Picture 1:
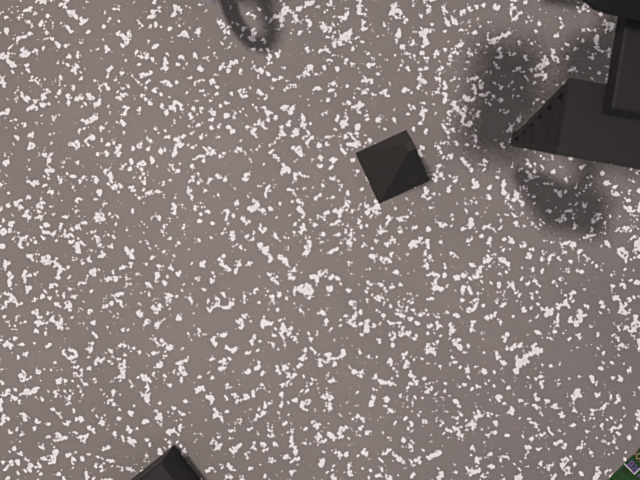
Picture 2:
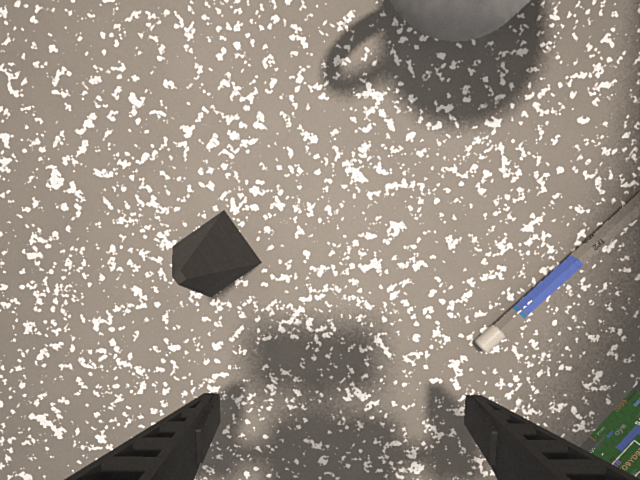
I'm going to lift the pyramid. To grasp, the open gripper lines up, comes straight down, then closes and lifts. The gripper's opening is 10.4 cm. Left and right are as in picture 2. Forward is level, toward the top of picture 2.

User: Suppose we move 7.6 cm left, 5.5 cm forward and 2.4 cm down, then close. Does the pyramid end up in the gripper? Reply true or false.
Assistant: true

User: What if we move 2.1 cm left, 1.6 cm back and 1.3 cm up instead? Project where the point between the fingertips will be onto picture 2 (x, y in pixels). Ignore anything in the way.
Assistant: (290, 465)

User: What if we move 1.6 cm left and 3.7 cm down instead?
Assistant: (308, 366)

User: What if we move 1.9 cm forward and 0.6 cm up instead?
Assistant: (343, 374)

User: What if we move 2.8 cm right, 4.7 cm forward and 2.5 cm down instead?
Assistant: (397, 286)

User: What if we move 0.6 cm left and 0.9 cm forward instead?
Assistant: (328, 389)

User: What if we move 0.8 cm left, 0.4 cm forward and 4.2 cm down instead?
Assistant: (323, 355)

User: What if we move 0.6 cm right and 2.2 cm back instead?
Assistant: (354, 454)

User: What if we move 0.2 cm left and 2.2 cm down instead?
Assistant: (334, 381)
